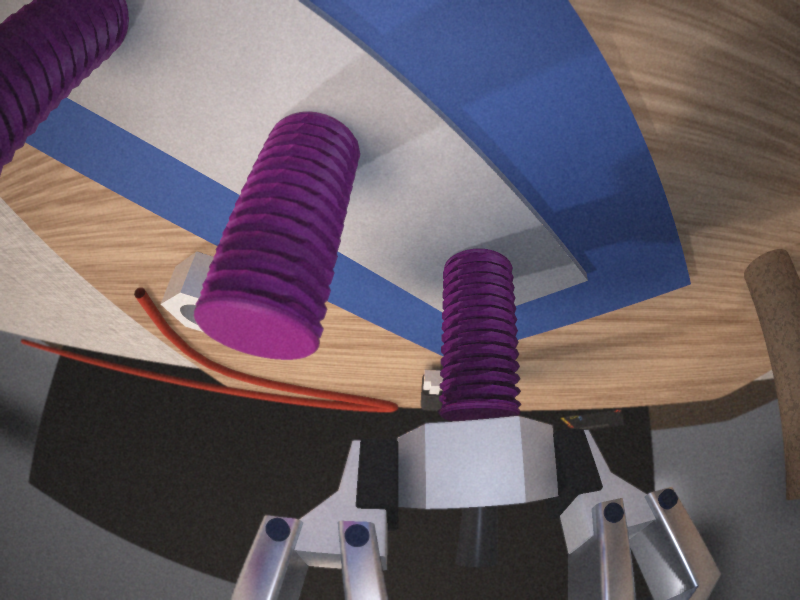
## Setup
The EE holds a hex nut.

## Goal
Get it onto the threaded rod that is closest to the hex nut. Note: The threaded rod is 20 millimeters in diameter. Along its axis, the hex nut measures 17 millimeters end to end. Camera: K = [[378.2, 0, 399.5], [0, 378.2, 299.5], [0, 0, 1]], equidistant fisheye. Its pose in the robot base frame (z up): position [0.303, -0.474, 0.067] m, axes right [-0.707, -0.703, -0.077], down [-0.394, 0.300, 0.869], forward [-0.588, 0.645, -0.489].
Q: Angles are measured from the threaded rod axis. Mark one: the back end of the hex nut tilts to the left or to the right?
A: right

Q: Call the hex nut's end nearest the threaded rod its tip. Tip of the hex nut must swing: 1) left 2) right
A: 2

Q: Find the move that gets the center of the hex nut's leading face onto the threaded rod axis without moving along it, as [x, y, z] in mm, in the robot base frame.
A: [-0.4, -1.1, 0.0]

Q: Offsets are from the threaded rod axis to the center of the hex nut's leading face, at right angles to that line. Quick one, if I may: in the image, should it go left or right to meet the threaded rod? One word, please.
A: right

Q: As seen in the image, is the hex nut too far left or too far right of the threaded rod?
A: Too far left

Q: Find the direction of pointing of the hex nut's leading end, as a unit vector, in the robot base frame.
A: [0.05, 0.06, -1.00]

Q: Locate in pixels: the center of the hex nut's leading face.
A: (474, 432)

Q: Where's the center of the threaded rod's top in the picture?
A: (479, 416)

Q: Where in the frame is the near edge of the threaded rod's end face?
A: (480, 408)

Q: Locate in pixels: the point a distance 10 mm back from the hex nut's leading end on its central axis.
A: (476, 474)

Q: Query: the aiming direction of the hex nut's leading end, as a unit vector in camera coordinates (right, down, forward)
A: [0.00, -0.87, 0.50]

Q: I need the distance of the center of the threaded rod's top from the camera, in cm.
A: 9.1 cm

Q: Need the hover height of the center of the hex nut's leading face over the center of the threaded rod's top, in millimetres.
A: 3.8

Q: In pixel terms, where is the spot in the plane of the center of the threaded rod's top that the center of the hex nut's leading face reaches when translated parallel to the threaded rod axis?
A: (474, 417)
